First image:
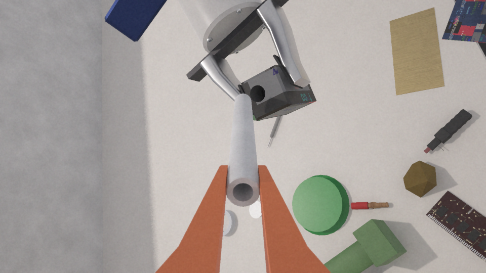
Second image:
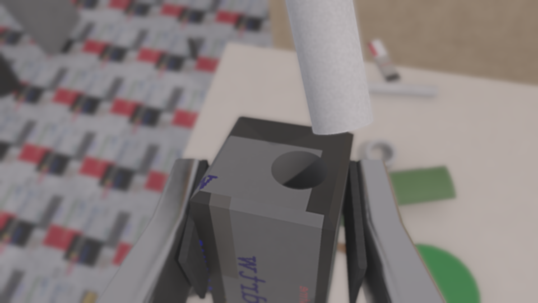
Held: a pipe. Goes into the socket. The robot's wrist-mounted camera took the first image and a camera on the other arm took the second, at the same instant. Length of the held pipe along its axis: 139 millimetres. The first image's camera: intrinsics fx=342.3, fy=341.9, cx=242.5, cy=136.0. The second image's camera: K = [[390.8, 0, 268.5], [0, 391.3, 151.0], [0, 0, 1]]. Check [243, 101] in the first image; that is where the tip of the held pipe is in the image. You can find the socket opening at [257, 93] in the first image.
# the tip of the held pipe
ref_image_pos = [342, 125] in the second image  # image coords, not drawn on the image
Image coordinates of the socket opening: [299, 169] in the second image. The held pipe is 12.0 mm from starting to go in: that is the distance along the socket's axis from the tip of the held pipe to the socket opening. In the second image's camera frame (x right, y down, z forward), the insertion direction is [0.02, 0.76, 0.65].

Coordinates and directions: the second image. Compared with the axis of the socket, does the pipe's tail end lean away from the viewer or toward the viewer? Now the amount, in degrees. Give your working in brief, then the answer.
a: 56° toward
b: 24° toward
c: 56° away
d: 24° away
If it were straight, the pipe would be seen about 54° from end-on
It's seen about 78° from end-on
Its tail end leans 78 - 54 = 24° away from the viewer, so its leading end points toward the viewer
Answer: d

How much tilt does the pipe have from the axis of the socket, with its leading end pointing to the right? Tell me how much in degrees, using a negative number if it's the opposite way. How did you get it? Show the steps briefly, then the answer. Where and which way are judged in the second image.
Leading end at [342, 125]
20 mm back along its center line: [324, 28]
If it were straight, that would be at [354, 34]
The difference has a component of 29.4 px to the left
At about 5.41 px/mm, that's 29.4 / 5.41 = 5.4 mm
Its tail end leans asin(5.4 / 20) = 16° that way, so its leading end points to the right
Answer: +16

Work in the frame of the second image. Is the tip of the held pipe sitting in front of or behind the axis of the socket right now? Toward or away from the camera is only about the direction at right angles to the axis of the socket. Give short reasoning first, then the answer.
The second image: leading end at [342, 125], socket at [299, 169]
The first image: leading end at [243, 101], socket at [257, 93]
Let g be the gap along the axis, d the offset away from the second image's camera, and s the offset to the right in the second image
s ≈ 8.7 mm
In the second image it looks 9.4 mm out along the axis: 0.73 g + 0.68 d - 0.04 s = 9.4
In the first image it looks 5.6 mm across the axis (down is positive): 0.87 d + 0.49 s = 5.6
Solving: g = 11.9 mm, d = 1.5 mm
Answer: Behind

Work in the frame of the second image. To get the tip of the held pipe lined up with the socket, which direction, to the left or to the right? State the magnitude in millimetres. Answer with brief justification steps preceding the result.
Leading end at [342, 125], socket at [299, 169]
Gap along the axis ≈ 12.0 mm
Pushed straight in, it lands at [337, 167]
Its miss has a component of 38.2 px to the right
Scale that way ≈ 4.4 px/mm
Offset = 38.2 / 4.4 = 8.7 mm
Answer: Left, 8.7 mm
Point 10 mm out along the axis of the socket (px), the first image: [251, 94]
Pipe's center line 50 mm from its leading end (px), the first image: [243, 121]
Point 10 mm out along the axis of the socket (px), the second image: [300, 134]
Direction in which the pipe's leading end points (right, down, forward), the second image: [0.23, 0.95, 0.22]
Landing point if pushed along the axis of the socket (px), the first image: [250, 101]

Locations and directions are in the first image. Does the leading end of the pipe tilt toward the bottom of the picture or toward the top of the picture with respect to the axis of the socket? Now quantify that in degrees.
Up, 13°

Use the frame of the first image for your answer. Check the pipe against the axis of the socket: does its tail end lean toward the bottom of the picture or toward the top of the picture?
Down

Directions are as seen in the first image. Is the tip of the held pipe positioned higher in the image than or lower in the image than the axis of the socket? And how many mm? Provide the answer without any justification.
Lower, 5.4 mm

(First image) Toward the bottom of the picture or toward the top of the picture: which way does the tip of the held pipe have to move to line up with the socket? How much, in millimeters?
Up, 5.4 mm

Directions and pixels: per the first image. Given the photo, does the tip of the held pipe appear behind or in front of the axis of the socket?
Behind

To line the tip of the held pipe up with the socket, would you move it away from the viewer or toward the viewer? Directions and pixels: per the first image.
Toward
